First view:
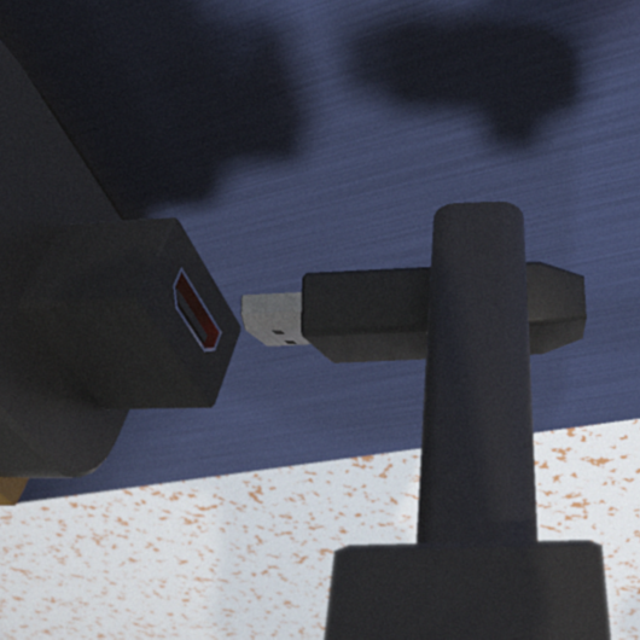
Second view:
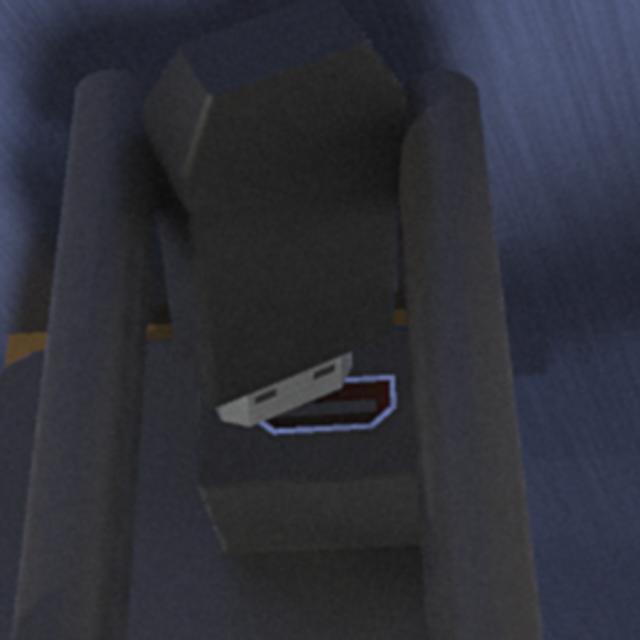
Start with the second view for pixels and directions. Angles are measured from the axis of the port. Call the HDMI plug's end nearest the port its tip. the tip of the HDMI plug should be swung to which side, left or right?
right
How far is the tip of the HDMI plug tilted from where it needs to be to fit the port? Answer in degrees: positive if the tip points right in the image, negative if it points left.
-6°
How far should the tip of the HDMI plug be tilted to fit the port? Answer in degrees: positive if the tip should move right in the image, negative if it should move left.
+6°
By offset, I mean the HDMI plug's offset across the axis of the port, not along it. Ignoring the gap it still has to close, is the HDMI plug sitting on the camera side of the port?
Yes
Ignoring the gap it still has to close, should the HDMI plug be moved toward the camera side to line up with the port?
No
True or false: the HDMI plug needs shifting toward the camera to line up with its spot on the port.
False
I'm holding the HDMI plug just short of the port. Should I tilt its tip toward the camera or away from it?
Away from the camera.
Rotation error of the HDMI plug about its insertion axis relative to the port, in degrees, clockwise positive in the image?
-26
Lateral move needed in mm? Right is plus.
3.2 mm
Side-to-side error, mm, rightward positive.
-3.2 mm
